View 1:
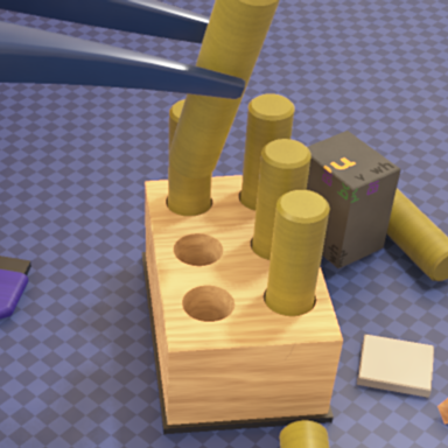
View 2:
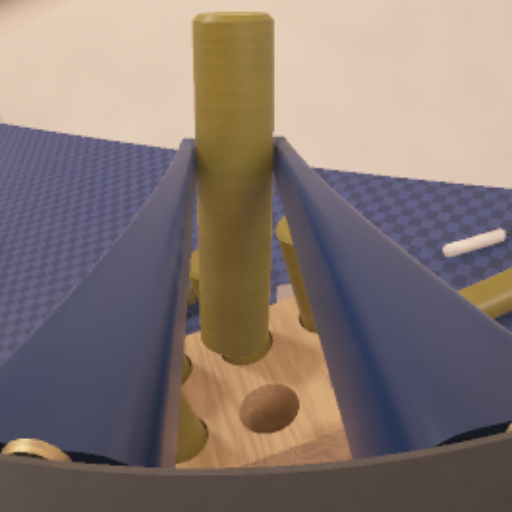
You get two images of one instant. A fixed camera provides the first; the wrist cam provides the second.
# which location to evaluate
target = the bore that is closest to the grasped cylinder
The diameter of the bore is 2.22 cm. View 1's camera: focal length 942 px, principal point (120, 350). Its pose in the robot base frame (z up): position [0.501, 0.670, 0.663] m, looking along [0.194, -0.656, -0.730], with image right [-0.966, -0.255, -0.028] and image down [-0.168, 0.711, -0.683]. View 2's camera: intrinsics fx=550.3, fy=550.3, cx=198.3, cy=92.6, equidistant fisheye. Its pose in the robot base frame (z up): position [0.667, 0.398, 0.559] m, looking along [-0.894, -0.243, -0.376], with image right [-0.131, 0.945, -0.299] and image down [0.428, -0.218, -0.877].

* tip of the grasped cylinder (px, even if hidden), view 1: (192, 160)
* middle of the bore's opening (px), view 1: (198, 249)
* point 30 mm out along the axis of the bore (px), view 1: (200, 195)
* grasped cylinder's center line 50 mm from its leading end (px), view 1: (221, 75)
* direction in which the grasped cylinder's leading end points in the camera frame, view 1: [-0.14, 0.43, 0.89]
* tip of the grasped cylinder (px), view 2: (234, 339)
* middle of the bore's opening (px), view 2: (269, 408)
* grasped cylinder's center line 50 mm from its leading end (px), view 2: (234, 185)
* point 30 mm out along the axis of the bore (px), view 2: (249, 361)
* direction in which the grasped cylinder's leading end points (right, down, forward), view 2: [0.02, 0.98, 0.20]
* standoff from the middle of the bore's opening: 47.1 mm
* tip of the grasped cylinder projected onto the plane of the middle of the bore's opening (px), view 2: (268, 417)
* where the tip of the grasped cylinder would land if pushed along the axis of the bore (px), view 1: (189, 248)
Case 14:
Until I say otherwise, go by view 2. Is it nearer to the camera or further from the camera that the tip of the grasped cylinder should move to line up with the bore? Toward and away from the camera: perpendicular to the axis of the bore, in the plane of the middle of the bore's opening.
further
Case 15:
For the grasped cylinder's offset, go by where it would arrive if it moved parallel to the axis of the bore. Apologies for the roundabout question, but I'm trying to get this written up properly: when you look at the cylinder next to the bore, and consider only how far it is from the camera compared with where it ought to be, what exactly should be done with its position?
Move it farther from the camera
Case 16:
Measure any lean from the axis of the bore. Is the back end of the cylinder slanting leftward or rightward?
It slants rightward.
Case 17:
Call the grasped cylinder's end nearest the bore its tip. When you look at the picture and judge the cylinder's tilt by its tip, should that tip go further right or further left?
The tip should go further right.
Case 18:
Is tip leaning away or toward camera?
toward
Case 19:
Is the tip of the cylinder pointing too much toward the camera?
Yes
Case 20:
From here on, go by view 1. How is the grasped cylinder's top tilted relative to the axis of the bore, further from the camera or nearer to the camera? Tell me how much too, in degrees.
nearer, 16°
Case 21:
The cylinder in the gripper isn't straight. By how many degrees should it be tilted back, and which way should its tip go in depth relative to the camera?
16°, tip toward the camera
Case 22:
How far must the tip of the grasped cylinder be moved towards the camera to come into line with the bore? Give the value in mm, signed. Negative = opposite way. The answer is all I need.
0.6
